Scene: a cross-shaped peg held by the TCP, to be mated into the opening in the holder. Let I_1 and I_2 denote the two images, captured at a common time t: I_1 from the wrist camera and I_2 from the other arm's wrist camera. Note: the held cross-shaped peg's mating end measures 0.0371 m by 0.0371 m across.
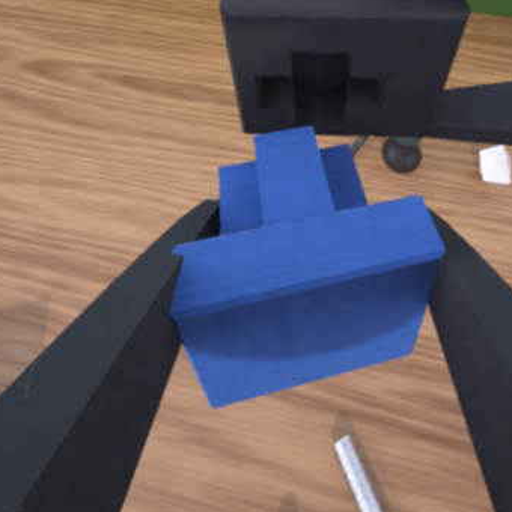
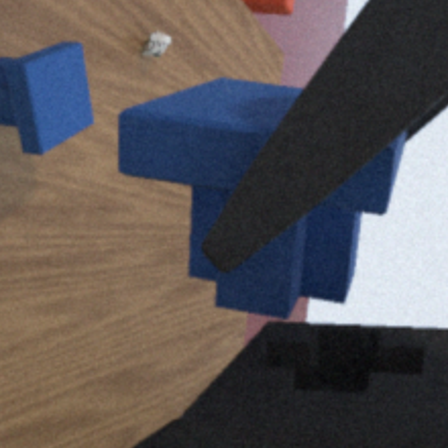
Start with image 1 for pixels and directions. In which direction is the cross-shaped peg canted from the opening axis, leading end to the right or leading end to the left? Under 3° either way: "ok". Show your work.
Leading end at (286, 172)
30 mm back along its center line: (305, 281)
If it were straight, that would be at (278, 291)
The difference has a component of 27.3 px to the right
At about 4.16 px/mm, that's 27.3 / 4.16 = 6.6 mm
Its rear end leans asin(6.6 / 30) = 13° that way, so its leading end points to the left
Answer: Left
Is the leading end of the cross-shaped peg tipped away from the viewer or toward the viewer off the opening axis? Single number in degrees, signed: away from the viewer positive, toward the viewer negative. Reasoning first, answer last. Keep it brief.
If it were straight, the cross-shaped peg would be seen about 64° from end-on
It's seen about 56° from end-on
Its rear end leans 64 - 56 = 8° toward the viewer, so its leading end points away from the viewer
Answer: +8
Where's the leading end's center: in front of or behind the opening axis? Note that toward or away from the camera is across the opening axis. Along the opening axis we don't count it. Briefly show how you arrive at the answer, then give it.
Image 1: leading end at (286, 172), opening at (319, 94)
Image 2: leading end at (274, 275), opening at (338, 356)
Let g be the gap along the axis, d the offset away from image 1's camera, and s the offset to the right in image 1
s ≈ -8.9 mm
In image 1 it looks 22.5 mm out along the axis: 0.81 g + 0.58 d + 0.02 s = 22.5
In image 2 it looks -15.3 mm across the axis (right is positive): -0.98 d - 0.19 s = -15.3
Solving: g = 15.6 mm, d = 17.3 mm
Answer: Behind
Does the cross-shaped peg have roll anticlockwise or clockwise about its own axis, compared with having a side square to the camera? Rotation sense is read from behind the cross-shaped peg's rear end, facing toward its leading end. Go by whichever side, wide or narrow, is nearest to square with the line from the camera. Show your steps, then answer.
Across its leading end, its midline runs from (222, 184) to (347, 160)
Square to the camera, that would run from (222, 187) to (347, 158)
So it's rolled about 4° clockwise
Answer: Clockwise
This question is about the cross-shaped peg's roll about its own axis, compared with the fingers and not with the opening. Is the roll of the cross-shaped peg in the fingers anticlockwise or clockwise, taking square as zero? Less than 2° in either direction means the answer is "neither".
neither
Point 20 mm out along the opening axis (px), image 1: (319, 158)
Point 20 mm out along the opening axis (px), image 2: (337, 266)
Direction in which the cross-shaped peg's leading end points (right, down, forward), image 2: [-0.11, 0.96, 0.27]
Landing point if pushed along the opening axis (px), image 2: (275, 339)
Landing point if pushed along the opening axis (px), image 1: (289, 125)
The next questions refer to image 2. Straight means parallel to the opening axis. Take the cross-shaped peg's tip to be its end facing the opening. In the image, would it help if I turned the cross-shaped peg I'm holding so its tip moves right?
Yes
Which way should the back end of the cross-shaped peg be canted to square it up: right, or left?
It should be canted left.
